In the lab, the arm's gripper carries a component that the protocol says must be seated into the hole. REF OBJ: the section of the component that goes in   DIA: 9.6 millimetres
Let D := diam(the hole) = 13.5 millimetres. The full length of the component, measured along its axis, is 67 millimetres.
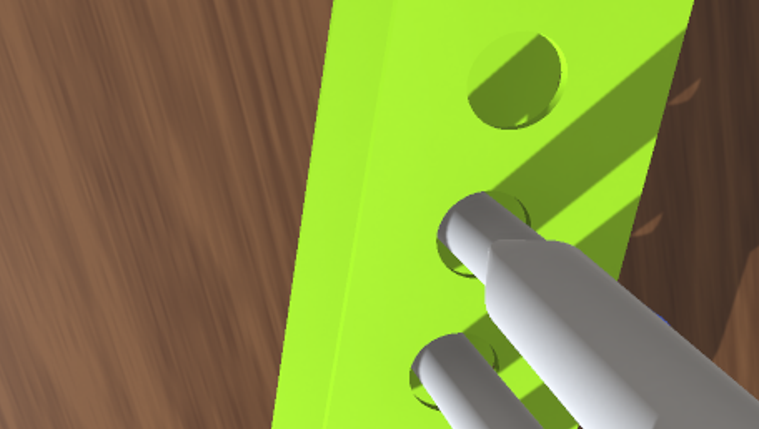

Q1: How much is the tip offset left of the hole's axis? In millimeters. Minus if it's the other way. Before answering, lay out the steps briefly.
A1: Tip at (500, 250), hole at (516, 81)
Gap along the axis ≈ 42.0 mm
Pushed straight in, it lands at (374, 139)
Its miss has a component of 134.6 px left
Scale that way ≈ 7.31 px/mm
Offset = 134.6 / 7.31 = 18.4 mm
=> 18.4
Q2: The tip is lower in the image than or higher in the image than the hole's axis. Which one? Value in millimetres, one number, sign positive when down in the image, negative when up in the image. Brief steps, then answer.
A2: Tip at (500, 250), hole at (516, 81)
Gap along the axis ≈ 42.0 mm
Pushed straight in, it lands at (374, 139)
Its miss has a component of 58.2 px down in the image
Scale that way ≈ 7.25 px/mm
Offset = 58.2 / 7.25 = 8.0 mm
=> 8.0
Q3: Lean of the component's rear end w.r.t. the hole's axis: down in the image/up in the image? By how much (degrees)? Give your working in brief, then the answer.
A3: Tip at (500, 250)
20 mm back along its center line: (603, 353)
If it were straight, that would be at (606, 344)
The difference has a component of 9.7 px down in the image
At about 11.71 px/mm, that's 9.7 / 11.71 = 0.8 mm
Its rear end leans asin(0.8 / 20) = 2° that way, so its tip points up in the image
=> Down, 2°
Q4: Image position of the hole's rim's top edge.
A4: (524, 31)
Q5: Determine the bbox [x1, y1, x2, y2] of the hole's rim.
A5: [466, 31, 567, 129]
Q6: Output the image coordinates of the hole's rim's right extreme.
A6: (566, 81)
